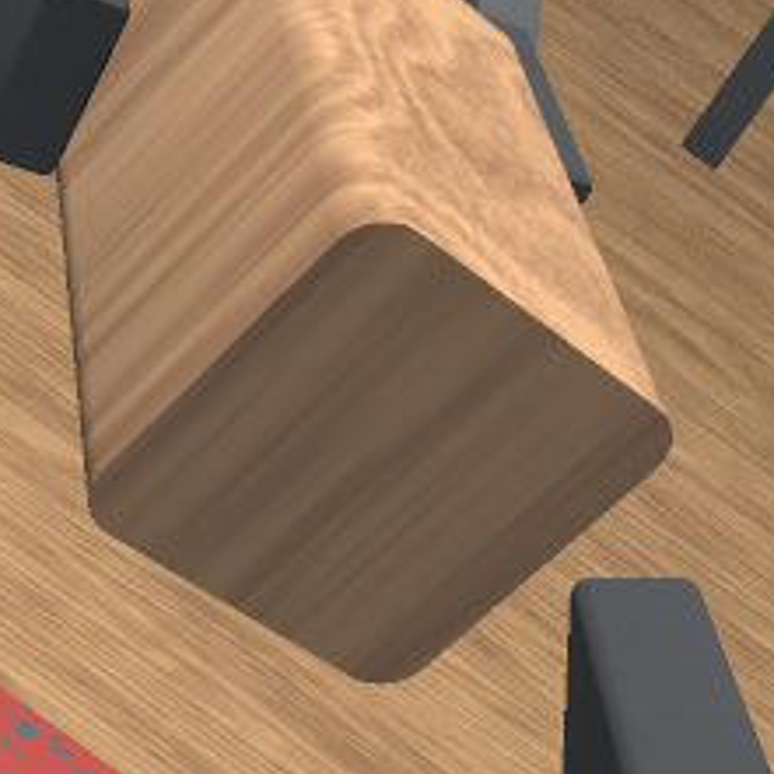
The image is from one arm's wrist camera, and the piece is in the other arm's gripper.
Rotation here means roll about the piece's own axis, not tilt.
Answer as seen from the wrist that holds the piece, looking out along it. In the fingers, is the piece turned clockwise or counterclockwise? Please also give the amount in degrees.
counterclockwise, 16°
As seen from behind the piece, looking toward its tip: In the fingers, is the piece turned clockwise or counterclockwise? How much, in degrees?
counterclockwise, 16°
